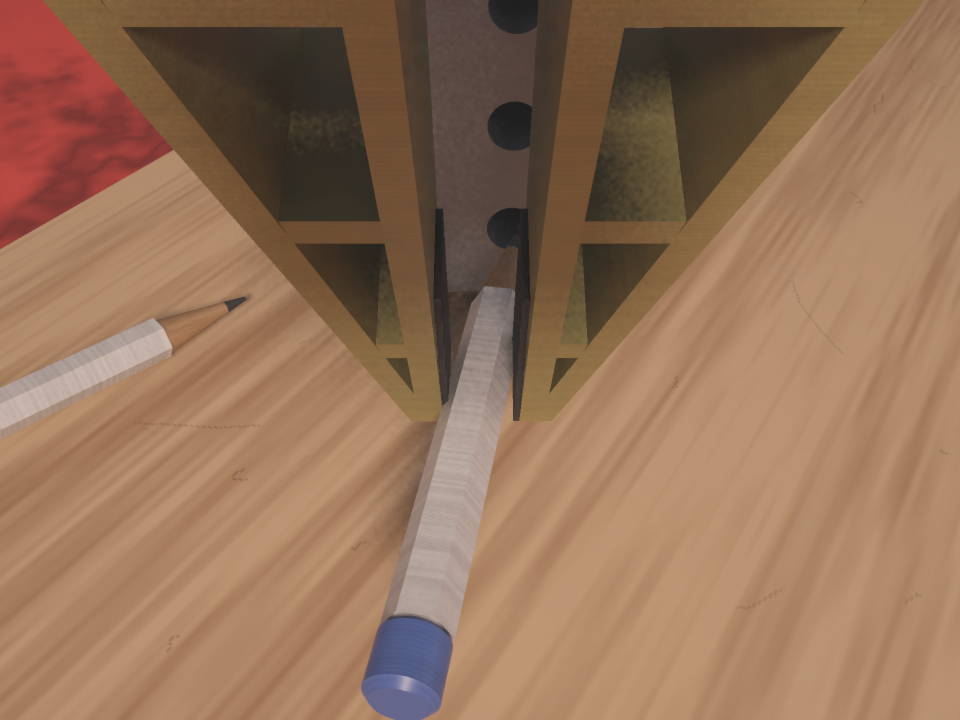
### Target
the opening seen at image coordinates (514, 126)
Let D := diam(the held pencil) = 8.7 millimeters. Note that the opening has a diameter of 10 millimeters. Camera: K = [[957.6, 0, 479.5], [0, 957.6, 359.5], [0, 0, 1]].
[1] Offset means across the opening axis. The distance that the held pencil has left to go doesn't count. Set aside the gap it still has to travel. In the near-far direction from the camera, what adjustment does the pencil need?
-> Move it nearer the camera.

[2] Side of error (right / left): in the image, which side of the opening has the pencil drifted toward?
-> Left

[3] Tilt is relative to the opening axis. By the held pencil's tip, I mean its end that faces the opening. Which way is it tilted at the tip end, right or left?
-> right
